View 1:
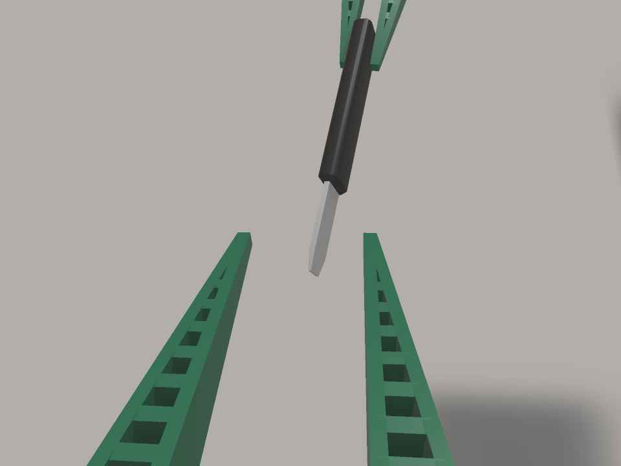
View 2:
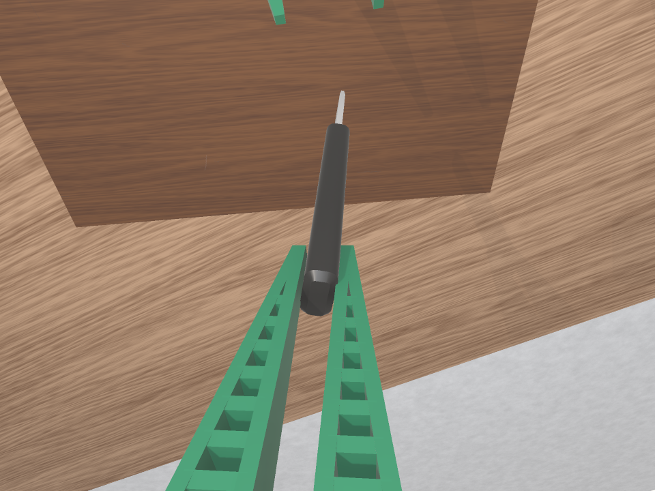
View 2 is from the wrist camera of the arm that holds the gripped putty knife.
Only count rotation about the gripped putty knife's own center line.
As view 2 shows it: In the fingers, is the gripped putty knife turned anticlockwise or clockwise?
Clockwise
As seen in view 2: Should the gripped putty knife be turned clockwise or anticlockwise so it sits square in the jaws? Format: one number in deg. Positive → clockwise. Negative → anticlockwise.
-12
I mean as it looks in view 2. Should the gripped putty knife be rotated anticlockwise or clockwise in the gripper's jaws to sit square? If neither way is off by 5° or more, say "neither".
Anticlockwise
